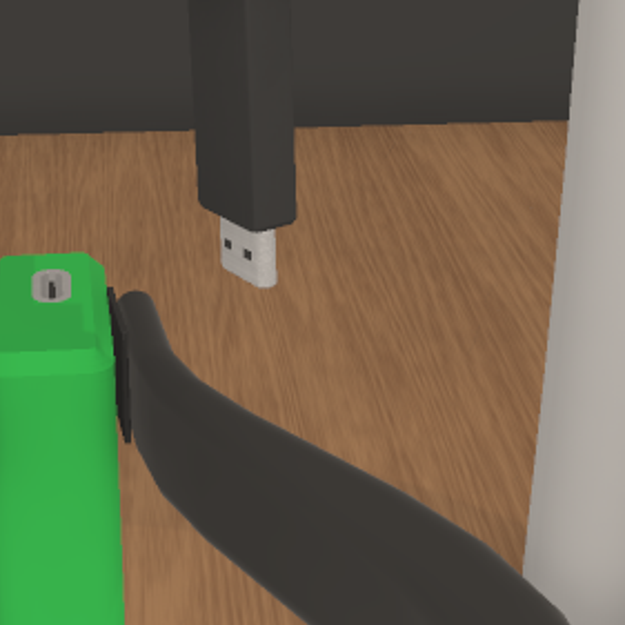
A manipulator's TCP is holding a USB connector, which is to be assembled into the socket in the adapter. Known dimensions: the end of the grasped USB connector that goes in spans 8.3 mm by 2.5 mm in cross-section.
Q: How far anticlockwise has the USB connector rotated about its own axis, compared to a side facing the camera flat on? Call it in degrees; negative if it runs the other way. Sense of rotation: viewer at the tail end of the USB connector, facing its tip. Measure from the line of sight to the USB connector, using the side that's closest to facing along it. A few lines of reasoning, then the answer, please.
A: Across its tip, its midline runs from [238, 278] to [258, 272]
Square to the camera, that would run from [237, 276] to [260, 275]
So it's rolled about 33° anticlockwise
=> 33
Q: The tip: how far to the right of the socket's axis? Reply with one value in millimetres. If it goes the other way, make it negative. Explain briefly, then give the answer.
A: Tip at [248, 275], socket at [51, 285]
Gap along the axis ≈ 11.4 mm
Pushed straight in, it lands at [249, 372]
Its miss has a component of 193.9 px to the right
Scale that way ≈ 8.52 px/mm
Offset = 193.9 / 8.52 = 22.8 mm
=> 22.8
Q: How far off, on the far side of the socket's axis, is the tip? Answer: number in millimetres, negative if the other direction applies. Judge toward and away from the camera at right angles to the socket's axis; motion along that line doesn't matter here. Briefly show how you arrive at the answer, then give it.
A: Tip at [248, 275], socket at [51, 285]
Gap along the axis ≈ 11.4 mm
Pushed straight in, it lands at [249, 372]
Its miss has a component of 90.7 px nearer to the camera
Scale that way ≈ 3.56 px/mm
Offset = 90.7 / 3.56 = 25.5 mm
=> -25.5
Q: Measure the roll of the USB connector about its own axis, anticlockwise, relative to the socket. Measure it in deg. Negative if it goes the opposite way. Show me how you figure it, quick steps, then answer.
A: Across its tip, its midline runs from [238, 278] to [258, 272]
Matched to the socket, that would run from [237, 276] to [260, 274]
So it's rolled about 26° anticlockwise
=> 26
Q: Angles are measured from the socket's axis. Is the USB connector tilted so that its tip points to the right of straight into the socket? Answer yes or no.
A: yes
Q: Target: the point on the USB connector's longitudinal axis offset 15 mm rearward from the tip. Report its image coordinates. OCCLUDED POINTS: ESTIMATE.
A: [243, 141]
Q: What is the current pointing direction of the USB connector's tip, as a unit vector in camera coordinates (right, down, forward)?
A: [0.09, 0.95, 0.31]
